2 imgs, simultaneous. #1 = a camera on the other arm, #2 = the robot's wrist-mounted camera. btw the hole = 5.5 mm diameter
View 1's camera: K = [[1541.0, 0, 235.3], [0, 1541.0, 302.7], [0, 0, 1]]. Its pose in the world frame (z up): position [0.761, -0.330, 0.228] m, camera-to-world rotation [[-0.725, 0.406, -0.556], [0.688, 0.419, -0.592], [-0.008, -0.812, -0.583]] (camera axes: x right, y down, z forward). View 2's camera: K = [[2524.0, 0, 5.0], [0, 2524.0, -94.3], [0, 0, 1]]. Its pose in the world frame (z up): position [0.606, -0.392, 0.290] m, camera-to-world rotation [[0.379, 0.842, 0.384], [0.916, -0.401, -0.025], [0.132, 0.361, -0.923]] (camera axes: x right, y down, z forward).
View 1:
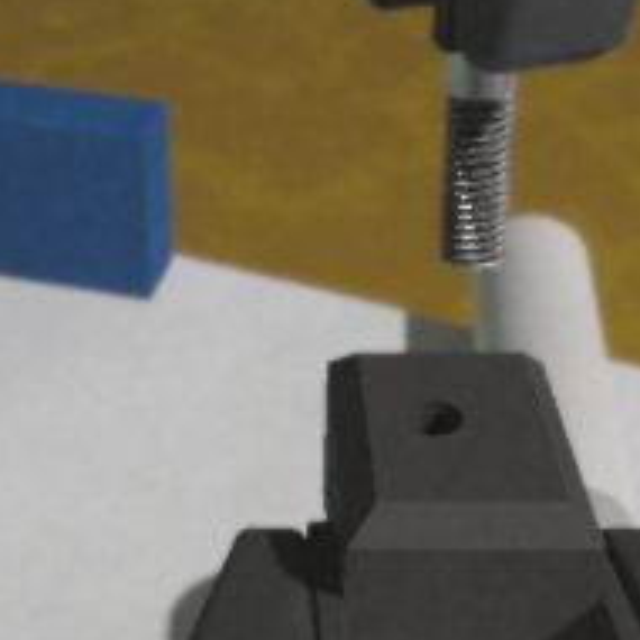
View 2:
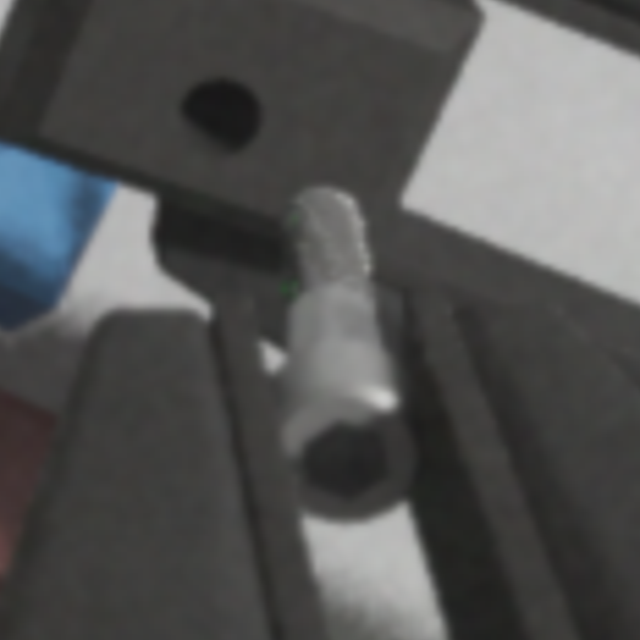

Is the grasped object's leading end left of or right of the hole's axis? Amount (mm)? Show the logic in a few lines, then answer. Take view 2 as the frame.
Leading end at (319, 225), hole at (219, 117)
Gap along the axis ≈ 16.3 mm
Pushed straight in, it lands at (286, 115)
Its miss has a component of 64.6 px right
Scale that way ≈ 15.71 px/mm
Offset = 64.6 / 15.71 = 4.1 mm
Answer: 4.1 mm right
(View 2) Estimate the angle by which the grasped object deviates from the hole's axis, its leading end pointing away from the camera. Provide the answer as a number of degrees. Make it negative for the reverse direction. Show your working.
If it were straight, the grasped object would be seen about 27° from end-on
It's seen about 25° from end-on
Its rear end leans 27 - 25 = 2° closer to the camera, so its leading end points farther from the camera
Answer: 2
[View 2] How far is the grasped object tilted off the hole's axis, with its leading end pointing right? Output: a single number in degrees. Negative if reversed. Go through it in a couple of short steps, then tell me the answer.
Leading end at (319, 225)
20 mm back along its center line: (337, 393)
If it were straight, that would be at (372, 398)
The difference has a component of 32.3 px left
At about 20.0 px/mm, that's 32.3 / 20.0 = 1.6 mm
Its rear end leans asin(1.6 / 20) = 5° that way, so its leading end points right
Answer: 5
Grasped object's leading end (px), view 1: (472, 258)
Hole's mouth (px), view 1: (430, 417)
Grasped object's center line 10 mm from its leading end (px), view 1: (477, 127)
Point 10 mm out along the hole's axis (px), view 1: (438, 308)
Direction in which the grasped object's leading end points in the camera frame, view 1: [0.02, 0.92, 0.40]
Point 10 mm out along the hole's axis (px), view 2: (235, 183)
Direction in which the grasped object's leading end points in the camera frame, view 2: [0.07, -0.30, 0.95]
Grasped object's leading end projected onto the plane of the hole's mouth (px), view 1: (457, 443)
